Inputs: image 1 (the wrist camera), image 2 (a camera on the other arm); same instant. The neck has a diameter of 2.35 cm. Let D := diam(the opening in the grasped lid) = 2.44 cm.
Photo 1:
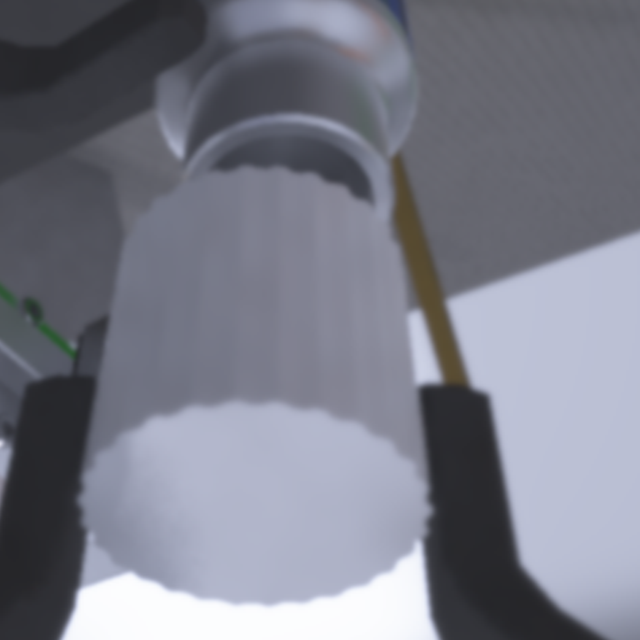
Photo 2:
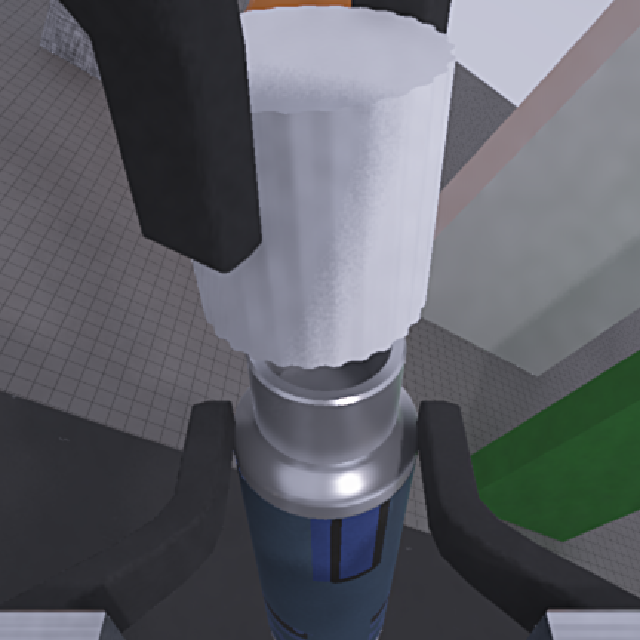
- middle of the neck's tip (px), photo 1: (286, 206)
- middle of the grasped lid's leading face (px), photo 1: (260, 279)
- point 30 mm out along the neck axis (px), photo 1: (287, 427)
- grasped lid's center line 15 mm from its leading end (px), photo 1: (257, 392)
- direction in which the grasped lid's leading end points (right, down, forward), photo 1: [0.04, -0.68, 0.74]
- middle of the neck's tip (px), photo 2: (325, 340)
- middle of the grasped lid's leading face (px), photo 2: (314, 288)
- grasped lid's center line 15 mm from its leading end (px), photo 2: (308, 180)
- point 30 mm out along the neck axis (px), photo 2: (325, 142)
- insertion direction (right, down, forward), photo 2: [0.00, 0.69, 0.72]
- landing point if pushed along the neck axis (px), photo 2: (315, 351)
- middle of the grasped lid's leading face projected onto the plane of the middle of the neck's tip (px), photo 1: (262, 205)
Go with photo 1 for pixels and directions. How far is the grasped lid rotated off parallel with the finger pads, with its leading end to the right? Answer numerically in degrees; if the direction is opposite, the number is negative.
+0.4
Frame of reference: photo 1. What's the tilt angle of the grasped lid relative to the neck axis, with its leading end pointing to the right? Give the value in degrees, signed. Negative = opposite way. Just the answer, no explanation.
+0.4
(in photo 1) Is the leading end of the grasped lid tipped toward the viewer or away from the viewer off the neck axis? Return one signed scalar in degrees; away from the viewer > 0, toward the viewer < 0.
+1.7
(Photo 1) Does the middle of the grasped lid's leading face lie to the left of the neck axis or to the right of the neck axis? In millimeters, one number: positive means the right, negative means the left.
-2.6
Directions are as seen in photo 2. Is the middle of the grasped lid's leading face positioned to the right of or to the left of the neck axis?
left
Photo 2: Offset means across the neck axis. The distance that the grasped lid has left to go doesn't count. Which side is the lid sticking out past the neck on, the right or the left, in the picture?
left
